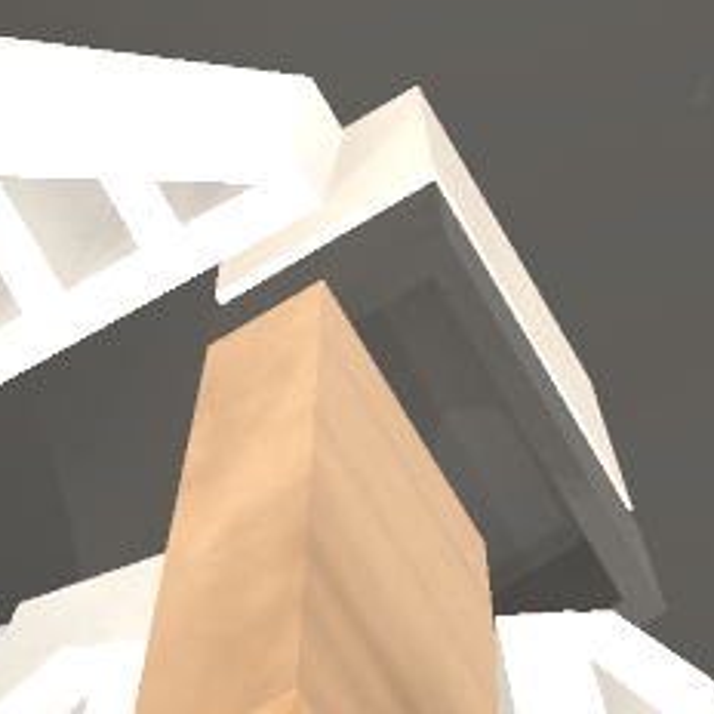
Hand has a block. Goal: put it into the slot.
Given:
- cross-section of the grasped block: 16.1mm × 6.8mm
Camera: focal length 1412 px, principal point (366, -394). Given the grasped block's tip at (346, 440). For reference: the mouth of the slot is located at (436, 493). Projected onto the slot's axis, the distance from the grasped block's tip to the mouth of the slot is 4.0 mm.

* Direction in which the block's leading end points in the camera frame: [0.00, -0.04, 1.00]
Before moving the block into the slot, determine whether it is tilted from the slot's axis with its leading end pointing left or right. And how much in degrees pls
Right, 2°
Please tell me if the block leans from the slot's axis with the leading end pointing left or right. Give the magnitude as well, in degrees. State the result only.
Right, 2°
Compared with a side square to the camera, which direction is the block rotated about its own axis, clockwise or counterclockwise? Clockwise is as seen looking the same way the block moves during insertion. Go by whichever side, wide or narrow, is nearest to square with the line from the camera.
Counterclockwise
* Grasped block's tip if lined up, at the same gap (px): (442, 544)
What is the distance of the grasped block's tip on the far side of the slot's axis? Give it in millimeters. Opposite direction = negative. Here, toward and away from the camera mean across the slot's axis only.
-6
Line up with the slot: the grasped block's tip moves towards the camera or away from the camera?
Away
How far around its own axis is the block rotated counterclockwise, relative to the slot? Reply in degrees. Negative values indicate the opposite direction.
1
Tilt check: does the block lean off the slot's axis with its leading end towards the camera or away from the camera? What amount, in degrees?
Towards, 1°
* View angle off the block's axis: 33°
